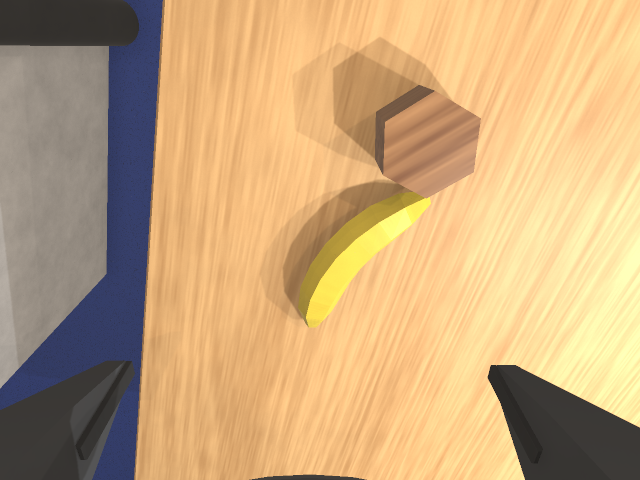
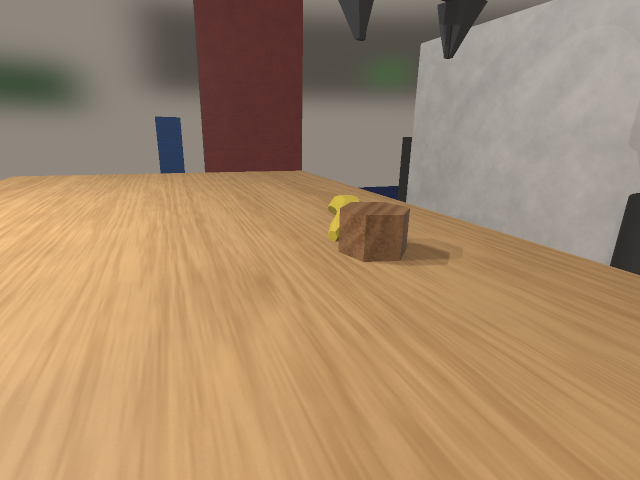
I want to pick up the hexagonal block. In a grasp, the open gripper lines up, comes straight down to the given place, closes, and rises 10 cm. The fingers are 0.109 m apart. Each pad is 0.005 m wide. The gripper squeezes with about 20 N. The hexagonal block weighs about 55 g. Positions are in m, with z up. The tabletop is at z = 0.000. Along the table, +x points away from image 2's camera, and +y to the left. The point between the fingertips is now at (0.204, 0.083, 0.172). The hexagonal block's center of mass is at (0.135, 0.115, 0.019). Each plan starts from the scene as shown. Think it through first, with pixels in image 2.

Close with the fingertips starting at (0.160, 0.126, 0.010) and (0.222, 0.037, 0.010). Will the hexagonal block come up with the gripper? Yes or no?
Open fingertips: (356, 231) and (432, 218)
Their height above the table: 0.010 m
Way in: a finger hits the hexagonal block at (358, 203).
Answer: No

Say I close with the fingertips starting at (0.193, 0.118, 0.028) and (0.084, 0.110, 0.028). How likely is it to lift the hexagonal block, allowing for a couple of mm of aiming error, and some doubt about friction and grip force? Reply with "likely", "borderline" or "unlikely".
Open fingertips: (362, 206) and (391, 237)
Their height above the table: 0.028 m
Way in: clear.
The fingers overlap it by 0.011 m from their tips.
Width at the pads: 0.052 m
Once gripped, the pads press on it head-on.
Weight: about 55 g
Center of mass: (374, 229), 0.001 m horizontally from the middle of where it's gripped
The pads can hold that.
Answer: likely

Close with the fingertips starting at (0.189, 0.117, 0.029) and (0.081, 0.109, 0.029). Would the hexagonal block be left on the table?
Open fingertips: (364, 205) and (393, 236)
Their height above the table: 0.029 m
Way in: clear.
The fingers overlap it by 0.009 m from their tips.
Width at the pads: 0.052 m
Once gripped, the pads press on it head-on.
Weight: about 55 g
Center of mass: (374, 229), 0.002 m horizontally from the middle of where it's gripped
The pads can hold that.
Answer: No.
